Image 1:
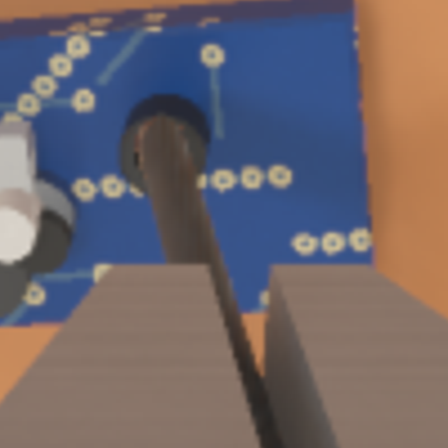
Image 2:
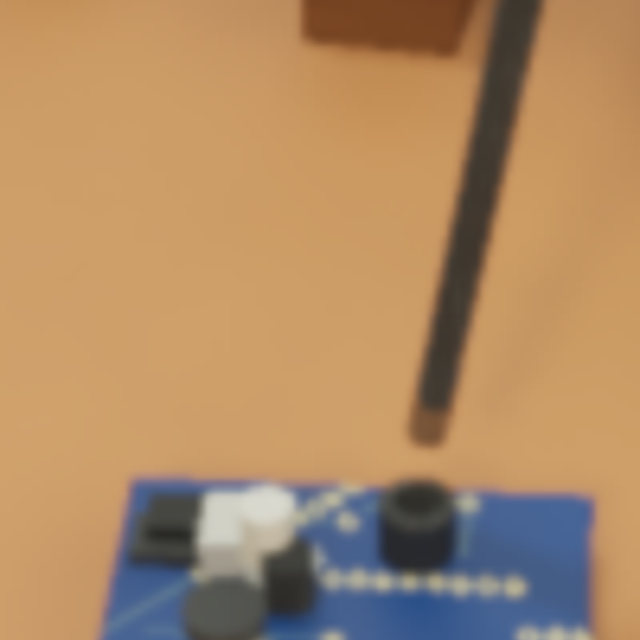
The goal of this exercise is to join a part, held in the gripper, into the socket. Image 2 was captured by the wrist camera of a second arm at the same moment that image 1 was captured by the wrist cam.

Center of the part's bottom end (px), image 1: (159, 140)
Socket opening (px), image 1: (161, 158)
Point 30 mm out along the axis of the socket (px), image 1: (127, 306)
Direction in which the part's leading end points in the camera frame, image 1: [0.00, -0.31, 0.95]
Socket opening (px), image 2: (417, 498)
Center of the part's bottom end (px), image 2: (426, 436)
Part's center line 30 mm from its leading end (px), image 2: (494, 123)
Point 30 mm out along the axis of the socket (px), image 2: (421, 201)
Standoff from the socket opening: 4 mm
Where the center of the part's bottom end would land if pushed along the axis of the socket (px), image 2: (425, 476)
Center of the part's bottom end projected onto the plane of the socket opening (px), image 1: (164, 122)
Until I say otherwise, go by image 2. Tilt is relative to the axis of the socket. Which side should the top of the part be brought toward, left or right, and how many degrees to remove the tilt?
Left, 9.3°
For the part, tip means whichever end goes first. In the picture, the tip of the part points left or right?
left
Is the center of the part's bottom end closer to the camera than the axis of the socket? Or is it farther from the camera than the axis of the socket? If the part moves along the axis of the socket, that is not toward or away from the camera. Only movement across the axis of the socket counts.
Farther
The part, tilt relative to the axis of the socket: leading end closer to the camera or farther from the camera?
Closer
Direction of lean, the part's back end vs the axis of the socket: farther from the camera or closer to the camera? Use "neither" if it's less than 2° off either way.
Farther
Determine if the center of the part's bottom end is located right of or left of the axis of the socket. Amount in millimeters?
Right, 1 mm
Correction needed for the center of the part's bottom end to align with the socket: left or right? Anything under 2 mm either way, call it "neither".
neither
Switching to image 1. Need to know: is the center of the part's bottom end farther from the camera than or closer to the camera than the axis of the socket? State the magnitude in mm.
Closer, 3 mm
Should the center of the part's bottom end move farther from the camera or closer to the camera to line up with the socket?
Farther
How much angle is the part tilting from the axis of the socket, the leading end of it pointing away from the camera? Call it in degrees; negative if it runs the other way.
5.9
